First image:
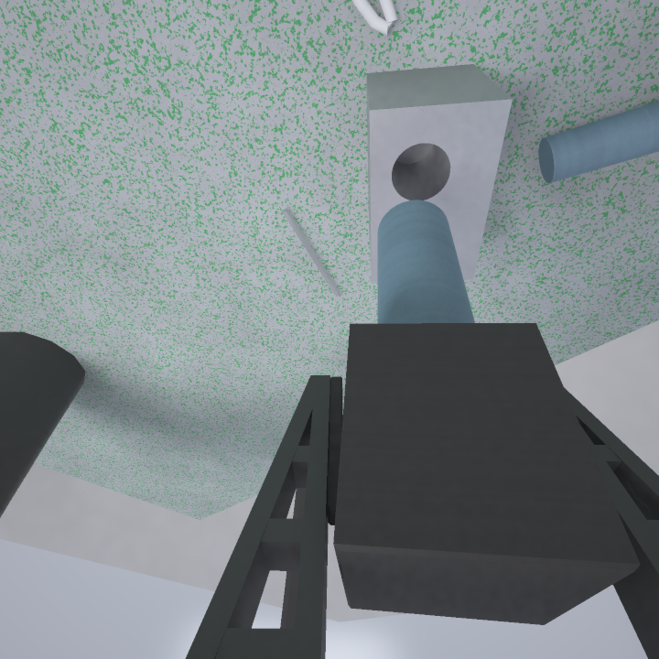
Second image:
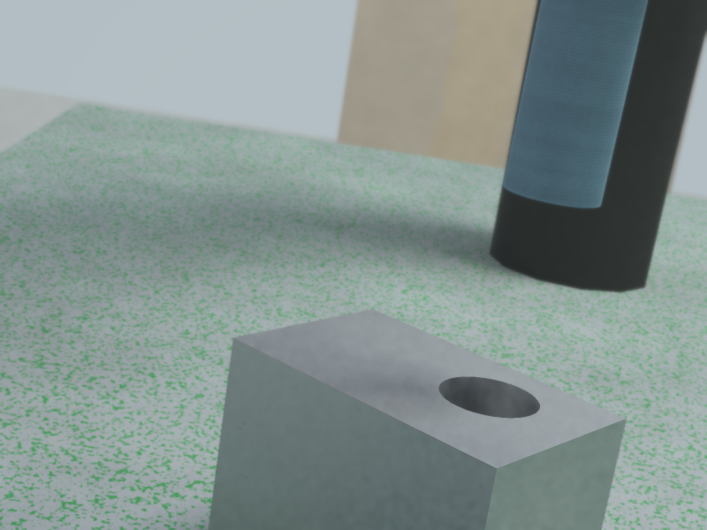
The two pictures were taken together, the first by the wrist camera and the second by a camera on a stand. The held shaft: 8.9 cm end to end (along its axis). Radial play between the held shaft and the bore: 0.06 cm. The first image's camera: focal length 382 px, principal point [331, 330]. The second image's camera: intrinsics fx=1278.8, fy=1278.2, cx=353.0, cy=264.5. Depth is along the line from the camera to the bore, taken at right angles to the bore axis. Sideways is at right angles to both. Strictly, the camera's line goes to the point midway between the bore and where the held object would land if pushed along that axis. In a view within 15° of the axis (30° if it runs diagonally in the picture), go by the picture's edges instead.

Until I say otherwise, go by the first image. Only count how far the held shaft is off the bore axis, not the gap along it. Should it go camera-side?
No.
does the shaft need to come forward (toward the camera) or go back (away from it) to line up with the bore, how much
back, 2.8 mm
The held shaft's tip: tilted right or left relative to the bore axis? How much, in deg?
right, 2°
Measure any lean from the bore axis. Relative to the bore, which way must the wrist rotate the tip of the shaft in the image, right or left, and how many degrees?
Left, 2 degrees
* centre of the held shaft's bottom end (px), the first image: [412, 233]
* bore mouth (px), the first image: [420, 173]
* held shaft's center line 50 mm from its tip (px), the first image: [429, 362]
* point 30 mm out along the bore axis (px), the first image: [431, 211]
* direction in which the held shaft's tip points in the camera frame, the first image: [0.09, -0.70, 0.71]
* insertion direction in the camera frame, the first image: [0.05, -0.70, 0.72]
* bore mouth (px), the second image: [489, 396]
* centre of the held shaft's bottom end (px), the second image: [551, 194]
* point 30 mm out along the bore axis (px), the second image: [515, 262]
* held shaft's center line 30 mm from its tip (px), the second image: [583, 50]
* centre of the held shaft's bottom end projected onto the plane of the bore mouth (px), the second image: [512, 391]
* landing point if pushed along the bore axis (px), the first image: [400, 173]
